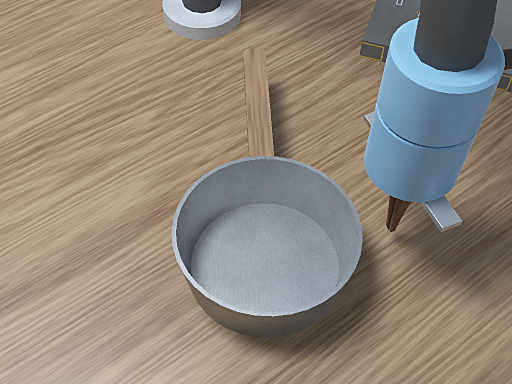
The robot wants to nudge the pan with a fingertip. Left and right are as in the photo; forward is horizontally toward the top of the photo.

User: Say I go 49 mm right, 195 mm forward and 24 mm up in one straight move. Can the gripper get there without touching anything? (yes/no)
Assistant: yes
